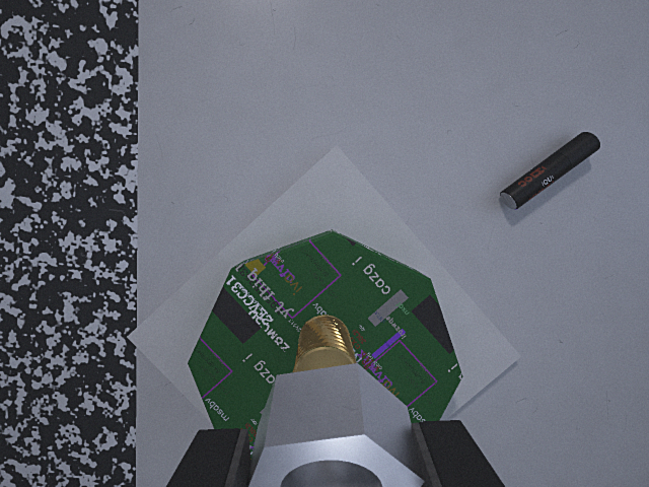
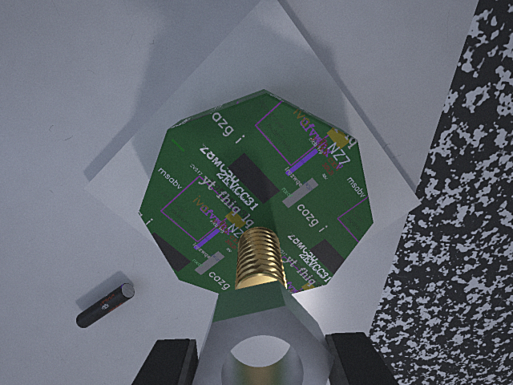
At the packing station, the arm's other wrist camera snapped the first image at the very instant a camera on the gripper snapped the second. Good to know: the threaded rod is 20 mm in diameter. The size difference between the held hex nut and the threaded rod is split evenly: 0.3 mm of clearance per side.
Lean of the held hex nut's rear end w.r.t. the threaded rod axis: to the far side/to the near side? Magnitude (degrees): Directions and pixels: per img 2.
near side, 21°

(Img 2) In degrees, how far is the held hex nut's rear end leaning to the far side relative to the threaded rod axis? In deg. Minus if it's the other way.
-21

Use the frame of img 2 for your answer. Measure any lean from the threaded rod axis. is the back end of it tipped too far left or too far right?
right

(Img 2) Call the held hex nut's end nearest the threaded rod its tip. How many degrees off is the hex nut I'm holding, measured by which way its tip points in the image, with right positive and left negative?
-2°

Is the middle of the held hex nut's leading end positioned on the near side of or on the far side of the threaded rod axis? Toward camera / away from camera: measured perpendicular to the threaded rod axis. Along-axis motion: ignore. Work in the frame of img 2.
near side

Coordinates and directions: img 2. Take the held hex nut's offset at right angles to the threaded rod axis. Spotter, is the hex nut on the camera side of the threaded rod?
Yes

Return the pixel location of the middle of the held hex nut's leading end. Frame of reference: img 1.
(330, 415)

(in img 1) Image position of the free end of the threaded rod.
(325, 379)

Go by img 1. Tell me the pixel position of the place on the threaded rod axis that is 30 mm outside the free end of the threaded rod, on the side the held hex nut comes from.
(327, 449)

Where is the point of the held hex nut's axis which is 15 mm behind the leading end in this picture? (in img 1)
(331, 481)

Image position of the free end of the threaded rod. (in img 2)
(261, 294)

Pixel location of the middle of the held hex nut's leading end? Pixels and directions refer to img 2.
(259, 335)

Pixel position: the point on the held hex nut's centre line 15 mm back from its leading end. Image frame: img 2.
(262, 369)

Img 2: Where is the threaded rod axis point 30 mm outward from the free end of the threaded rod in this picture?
(264, 379)

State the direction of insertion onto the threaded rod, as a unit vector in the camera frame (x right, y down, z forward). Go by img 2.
[-0.02, -0.41, 0.91]

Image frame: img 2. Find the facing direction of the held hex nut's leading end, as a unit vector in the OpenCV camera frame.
[-0.03, -0.06, 1.00]

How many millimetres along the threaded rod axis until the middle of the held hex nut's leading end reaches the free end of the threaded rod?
17.2 mm

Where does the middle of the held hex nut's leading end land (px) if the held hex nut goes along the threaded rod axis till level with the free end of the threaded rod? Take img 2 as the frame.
(258, 293)

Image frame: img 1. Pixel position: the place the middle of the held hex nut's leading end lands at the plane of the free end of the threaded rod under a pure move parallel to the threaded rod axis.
(329, 381)

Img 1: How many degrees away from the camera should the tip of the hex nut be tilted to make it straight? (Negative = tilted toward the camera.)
21°

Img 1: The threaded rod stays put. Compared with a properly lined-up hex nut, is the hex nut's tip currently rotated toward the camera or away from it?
The tip is rotated 21° toward the camera.
